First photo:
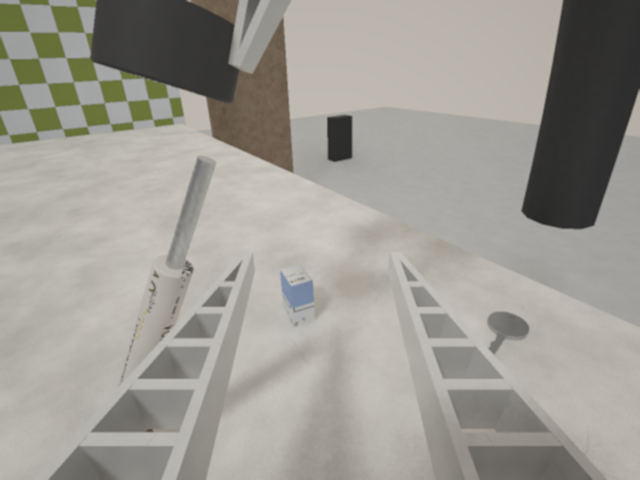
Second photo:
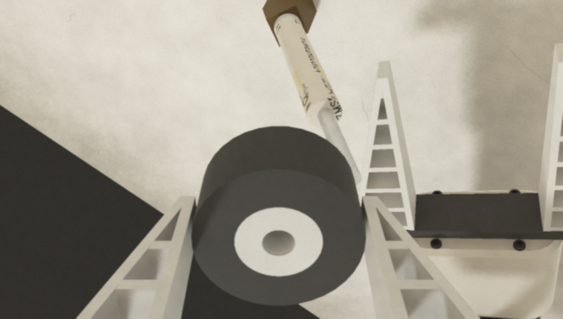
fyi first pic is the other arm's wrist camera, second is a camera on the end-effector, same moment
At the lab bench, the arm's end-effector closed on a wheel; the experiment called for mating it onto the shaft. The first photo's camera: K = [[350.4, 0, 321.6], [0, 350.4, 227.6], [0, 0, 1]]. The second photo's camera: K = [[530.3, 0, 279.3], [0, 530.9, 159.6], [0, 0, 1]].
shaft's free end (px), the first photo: (207, 159)
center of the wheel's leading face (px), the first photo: (167, 85)
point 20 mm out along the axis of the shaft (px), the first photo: (226, 95)
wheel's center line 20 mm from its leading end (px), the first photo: (178, 18)
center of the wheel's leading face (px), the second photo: (278, 192)
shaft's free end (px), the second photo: (352, 179)
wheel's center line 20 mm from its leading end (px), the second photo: (278, 238)
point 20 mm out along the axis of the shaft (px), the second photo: (370, 222)
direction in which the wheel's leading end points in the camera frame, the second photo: [0.00, -0.52, 0.86]
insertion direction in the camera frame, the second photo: [-0.15, -0.58, 0.80]
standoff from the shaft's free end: 13.6 mm
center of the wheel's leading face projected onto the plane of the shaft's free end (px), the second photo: (272, 163)
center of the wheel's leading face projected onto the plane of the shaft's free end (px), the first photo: (157, 124)
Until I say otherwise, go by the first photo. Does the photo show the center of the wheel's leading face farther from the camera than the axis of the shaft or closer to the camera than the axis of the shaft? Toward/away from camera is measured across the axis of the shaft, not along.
farther
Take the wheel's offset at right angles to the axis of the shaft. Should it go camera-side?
Yes.
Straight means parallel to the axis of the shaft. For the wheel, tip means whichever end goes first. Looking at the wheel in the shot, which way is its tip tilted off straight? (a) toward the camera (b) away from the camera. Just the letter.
a
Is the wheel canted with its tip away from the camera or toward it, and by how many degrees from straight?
Tip toward the camera, 8°
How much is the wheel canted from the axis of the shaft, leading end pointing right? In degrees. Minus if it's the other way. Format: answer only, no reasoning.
5
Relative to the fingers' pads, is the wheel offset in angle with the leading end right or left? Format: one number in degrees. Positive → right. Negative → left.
0
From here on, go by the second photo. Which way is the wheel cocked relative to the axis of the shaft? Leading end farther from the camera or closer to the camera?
farther
